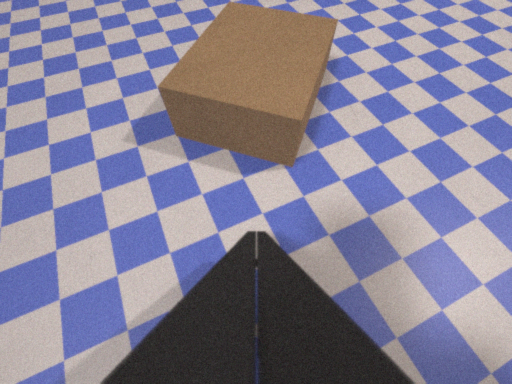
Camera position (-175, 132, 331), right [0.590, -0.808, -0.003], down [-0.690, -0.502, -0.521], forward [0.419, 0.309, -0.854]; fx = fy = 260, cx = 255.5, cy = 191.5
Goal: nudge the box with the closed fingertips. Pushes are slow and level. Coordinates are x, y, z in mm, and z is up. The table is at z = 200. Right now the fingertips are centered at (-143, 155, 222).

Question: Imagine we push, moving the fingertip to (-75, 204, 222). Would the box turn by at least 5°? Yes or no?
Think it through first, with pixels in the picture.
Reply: The push goes from (256, 243) to (258, 112).
In the picture, it goes mostly up.
The center of mass is at (258, 77).
The push's line passes through the center of mass.
Pushing up, through the center of mass, slides it with almost no turn.
Answer: No
